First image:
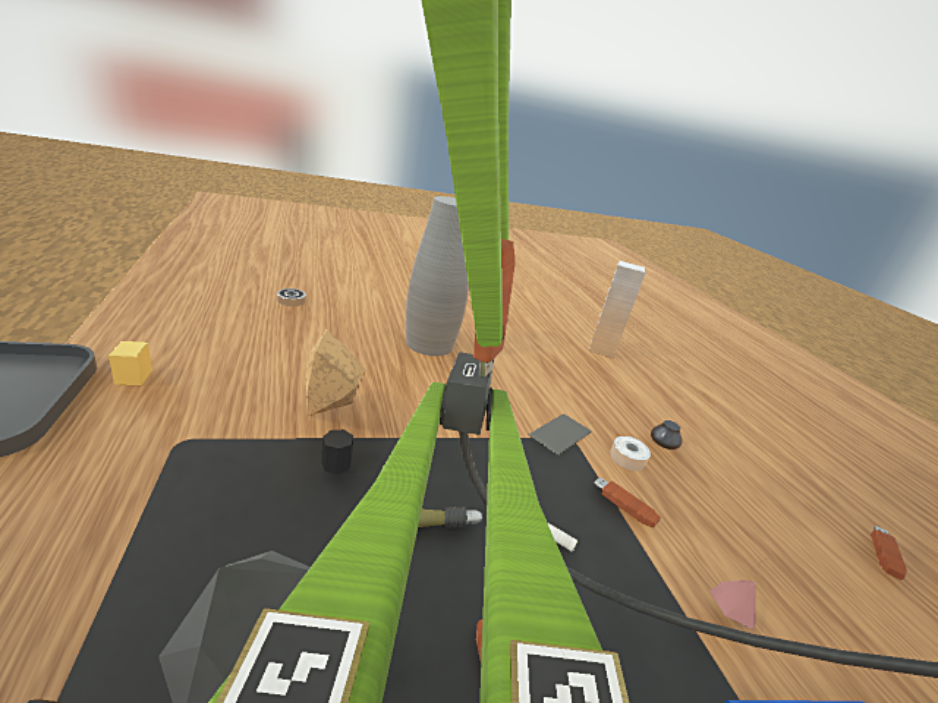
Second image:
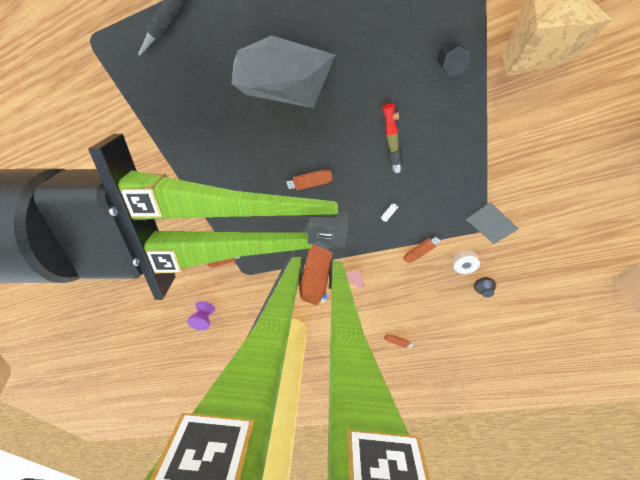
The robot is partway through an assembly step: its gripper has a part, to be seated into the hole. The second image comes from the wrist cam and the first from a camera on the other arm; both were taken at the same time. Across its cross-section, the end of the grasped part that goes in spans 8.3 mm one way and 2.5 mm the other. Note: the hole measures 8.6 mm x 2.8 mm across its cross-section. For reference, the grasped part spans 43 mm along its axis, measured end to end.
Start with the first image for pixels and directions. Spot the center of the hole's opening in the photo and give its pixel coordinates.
(469,369)

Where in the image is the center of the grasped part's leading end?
(486,371)

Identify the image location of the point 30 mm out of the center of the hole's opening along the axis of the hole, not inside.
(479,282)

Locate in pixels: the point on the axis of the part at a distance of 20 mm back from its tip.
(492,316)

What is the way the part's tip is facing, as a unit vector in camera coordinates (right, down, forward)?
[-0.08, 0.85, 0.51]

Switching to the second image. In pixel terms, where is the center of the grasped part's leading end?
(322,244)

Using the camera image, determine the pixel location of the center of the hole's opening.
(325,235)

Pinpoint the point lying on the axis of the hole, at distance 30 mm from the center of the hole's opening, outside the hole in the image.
(322,271)

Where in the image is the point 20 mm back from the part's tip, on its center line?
(317,267)

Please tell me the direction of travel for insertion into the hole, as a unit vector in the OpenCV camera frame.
[0.06, -0.58, 0.82]

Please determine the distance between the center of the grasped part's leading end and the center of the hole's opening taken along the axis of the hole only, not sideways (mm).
0.9

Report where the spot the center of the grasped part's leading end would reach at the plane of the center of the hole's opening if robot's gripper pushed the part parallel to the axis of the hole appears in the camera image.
(322,243)

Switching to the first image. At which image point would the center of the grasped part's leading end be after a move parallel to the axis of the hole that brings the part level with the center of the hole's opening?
(485,373)

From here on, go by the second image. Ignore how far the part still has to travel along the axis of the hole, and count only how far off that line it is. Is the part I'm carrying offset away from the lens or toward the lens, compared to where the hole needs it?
It's offset away from the lens.

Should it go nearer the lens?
Yes

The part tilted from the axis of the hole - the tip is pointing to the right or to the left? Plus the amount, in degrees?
4° right

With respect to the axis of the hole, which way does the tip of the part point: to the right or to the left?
Right

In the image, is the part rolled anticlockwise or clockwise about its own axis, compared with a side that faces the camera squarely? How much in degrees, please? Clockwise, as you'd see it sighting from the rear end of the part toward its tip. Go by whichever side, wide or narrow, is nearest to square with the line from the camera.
12° clockwise

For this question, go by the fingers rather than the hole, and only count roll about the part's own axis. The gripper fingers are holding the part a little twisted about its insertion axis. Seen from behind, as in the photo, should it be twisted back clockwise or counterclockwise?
Counterclockwise

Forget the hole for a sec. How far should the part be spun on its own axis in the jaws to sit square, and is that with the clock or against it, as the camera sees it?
17 degrees against the clock

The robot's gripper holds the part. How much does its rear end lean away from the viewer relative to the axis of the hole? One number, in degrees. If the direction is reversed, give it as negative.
0

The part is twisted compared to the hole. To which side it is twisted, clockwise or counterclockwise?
Clockwise

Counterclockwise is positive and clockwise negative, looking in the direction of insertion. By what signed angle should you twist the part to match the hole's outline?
+17°
